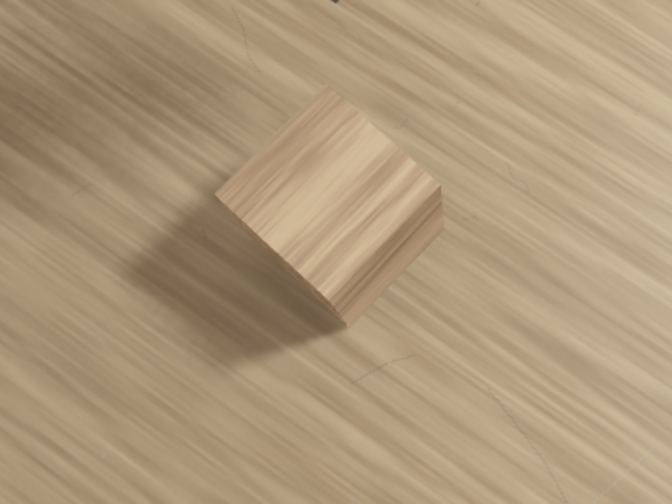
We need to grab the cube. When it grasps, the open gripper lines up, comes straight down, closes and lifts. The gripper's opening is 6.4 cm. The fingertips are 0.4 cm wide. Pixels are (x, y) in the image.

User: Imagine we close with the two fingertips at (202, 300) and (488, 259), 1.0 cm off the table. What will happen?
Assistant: It slips out as the fingers close.
